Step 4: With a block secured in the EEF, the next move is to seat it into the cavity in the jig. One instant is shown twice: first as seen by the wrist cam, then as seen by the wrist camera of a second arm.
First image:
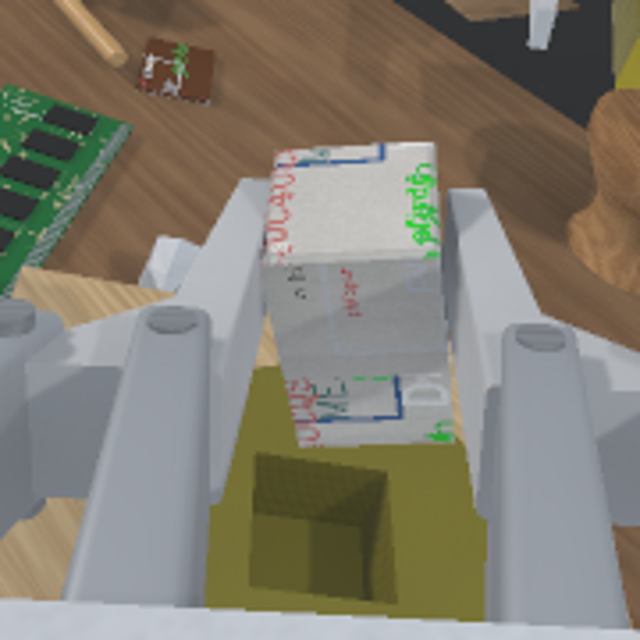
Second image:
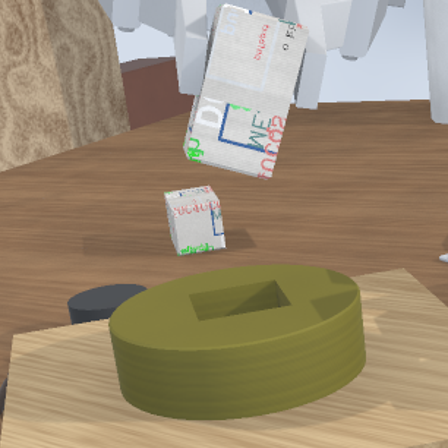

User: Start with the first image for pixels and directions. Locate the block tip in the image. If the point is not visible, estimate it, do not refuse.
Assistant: (378, 384)

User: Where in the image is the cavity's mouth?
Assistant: (323, 524)

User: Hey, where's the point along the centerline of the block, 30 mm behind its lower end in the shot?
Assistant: (357, 237)

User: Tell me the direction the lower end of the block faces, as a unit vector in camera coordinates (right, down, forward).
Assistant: [0.11, 0.81, 0.58]

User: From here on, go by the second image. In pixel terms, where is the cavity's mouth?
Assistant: (238, 299)

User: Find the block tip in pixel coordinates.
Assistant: (224, 164)

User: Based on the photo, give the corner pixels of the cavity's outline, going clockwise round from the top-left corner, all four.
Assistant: (188, 294), (274, 279), (292, 305), (198, 321)

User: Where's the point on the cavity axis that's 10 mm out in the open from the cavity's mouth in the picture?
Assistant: (233, 263)

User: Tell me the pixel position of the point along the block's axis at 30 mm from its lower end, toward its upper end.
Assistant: (254, 45)

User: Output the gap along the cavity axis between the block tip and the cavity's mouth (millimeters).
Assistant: 35.9 mm

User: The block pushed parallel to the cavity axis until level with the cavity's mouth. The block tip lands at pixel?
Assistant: (243, 298)

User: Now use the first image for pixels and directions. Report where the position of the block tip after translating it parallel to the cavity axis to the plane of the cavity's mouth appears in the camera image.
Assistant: (315, 525)

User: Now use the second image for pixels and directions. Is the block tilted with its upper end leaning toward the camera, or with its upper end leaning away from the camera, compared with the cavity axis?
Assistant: Away

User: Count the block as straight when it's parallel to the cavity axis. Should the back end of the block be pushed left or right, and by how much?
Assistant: Left, 22°

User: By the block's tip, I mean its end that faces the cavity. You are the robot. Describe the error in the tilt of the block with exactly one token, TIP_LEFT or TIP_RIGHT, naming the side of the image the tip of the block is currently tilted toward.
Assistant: TIP_LEFT

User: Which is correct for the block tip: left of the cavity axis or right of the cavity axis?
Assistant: Right

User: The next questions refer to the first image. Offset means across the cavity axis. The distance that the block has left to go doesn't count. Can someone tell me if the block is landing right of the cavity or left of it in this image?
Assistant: It's landing left of it.
